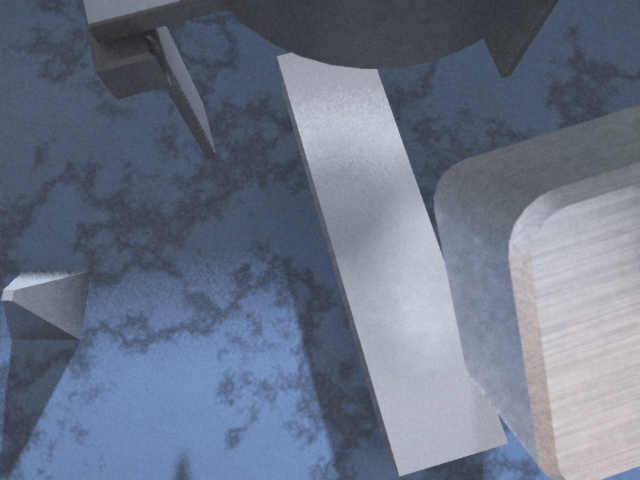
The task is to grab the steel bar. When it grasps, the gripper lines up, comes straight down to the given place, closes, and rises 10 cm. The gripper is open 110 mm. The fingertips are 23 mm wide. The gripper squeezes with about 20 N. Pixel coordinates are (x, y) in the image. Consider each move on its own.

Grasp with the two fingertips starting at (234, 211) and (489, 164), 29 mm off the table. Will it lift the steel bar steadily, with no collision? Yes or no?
No

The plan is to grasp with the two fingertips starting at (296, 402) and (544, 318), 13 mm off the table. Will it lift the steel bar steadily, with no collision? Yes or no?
No

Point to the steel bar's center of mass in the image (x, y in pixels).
(376, 238)
